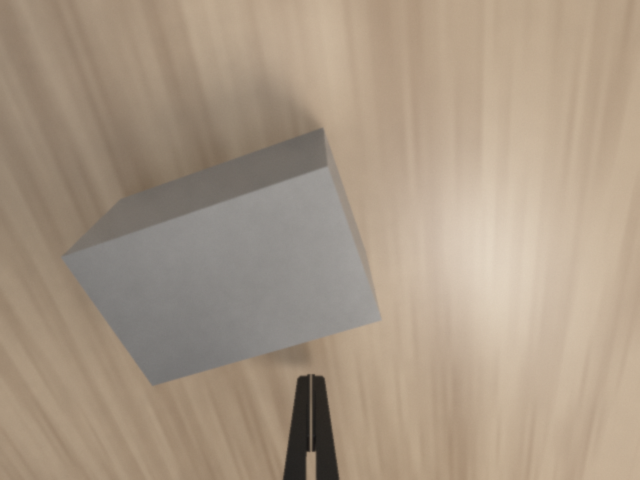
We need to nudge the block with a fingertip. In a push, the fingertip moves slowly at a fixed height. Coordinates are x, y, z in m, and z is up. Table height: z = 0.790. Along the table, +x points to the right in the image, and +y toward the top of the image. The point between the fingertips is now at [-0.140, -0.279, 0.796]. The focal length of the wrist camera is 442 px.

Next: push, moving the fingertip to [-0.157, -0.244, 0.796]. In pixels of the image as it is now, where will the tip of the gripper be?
[232, 265]

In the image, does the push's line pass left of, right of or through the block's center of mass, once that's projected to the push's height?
Left of it

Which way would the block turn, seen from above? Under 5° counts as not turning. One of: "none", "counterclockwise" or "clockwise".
clockwise

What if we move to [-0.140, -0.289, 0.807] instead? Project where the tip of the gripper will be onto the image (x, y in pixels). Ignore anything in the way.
[311, 444]
